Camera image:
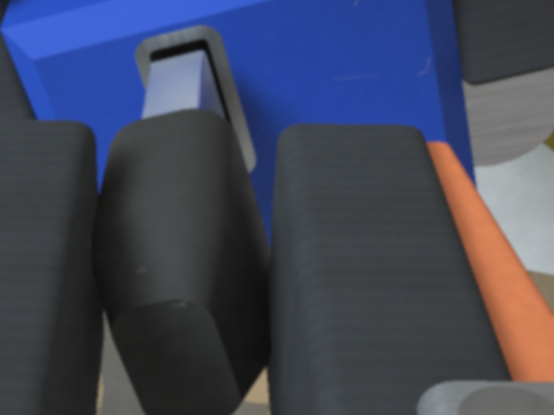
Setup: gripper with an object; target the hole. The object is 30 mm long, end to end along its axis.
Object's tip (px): (197, 120)
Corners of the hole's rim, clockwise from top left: (147, 51), (206, 36), (243, 163), (188, 176)
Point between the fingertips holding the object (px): (185, 240)
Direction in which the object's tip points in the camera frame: [0.05, -0.56, 0.83]
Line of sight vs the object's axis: 28 degrees
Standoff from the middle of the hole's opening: 1.9 mm
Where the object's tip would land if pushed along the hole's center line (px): (197, 108)

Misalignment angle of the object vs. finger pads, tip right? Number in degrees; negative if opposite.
3

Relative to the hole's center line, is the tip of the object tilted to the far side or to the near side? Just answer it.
Far side

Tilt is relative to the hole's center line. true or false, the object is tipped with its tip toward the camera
false

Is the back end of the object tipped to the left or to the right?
left

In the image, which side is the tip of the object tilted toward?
Right

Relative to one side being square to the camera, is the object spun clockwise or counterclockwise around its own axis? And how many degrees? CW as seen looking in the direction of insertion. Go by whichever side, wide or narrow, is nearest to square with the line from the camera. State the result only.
20 degrees counterclockwise

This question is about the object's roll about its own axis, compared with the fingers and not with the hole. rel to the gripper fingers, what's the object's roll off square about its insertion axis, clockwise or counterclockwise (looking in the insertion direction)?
counterclockwise

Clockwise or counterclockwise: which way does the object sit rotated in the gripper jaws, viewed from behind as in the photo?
Counterclockwise
